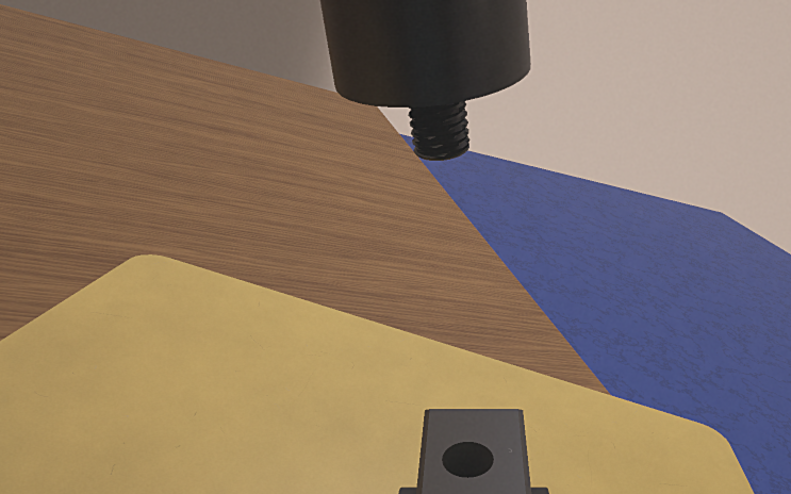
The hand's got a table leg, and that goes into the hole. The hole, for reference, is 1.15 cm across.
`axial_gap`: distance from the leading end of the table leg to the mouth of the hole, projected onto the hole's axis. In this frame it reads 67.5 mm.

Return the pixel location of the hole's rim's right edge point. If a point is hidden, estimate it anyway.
(493, 458)
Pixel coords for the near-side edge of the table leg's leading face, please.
(442, 161)
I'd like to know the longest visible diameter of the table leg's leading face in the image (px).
55
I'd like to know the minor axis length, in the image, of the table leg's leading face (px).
22
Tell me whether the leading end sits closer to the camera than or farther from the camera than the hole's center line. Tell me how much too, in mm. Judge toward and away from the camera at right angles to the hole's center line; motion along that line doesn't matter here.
4.3 mm farther
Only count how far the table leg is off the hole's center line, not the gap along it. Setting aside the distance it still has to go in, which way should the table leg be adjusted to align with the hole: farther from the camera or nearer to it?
Nearer
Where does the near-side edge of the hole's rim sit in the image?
(468, 477)
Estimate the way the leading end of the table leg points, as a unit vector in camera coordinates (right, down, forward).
[0.08, 0.79, 0.61]
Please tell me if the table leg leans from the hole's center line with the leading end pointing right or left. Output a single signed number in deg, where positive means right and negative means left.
5
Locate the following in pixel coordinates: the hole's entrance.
(467, 459)
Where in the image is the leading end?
(442, 149)
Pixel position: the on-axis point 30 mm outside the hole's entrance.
(467, 345)
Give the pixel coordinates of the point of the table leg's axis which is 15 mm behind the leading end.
(431, 60)
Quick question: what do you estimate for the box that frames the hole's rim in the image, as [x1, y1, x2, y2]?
[442, 441, 493, 477]
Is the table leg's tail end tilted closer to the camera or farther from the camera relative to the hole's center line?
Closer
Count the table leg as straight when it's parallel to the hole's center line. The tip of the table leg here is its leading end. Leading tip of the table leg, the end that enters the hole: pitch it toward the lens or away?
Toward the lens
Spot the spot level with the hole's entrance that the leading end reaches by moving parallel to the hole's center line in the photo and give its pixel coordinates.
(449, 446)
